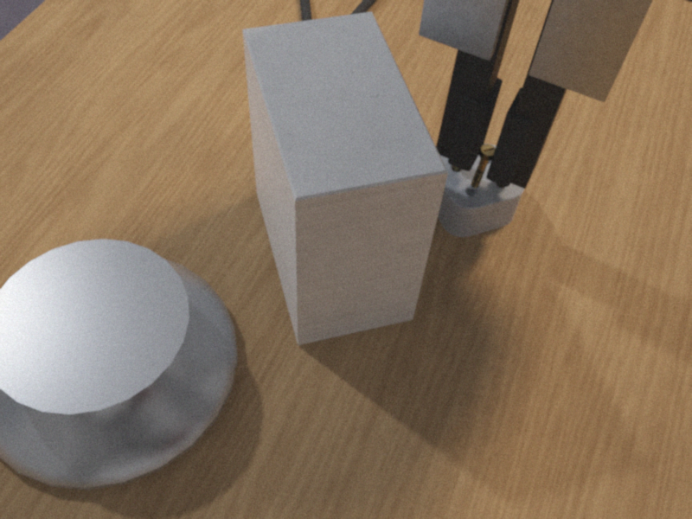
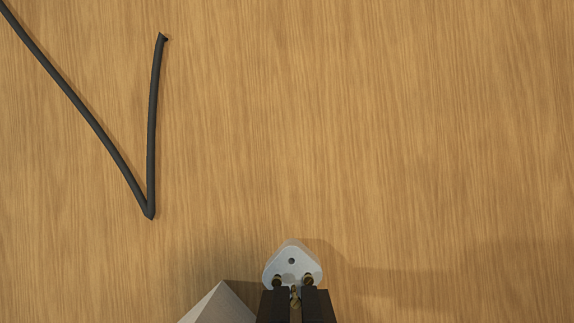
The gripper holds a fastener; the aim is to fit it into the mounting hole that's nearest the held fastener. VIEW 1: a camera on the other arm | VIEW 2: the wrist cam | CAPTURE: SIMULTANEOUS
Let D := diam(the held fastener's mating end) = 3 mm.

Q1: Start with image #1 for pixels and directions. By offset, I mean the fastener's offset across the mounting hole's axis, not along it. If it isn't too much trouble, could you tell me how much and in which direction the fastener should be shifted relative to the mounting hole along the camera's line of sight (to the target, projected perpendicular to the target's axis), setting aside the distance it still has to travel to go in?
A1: 3.0 mm toward the camera

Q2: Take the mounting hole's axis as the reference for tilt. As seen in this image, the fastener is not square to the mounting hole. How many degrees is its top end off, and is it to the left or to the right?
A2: 4 degrees, to the right
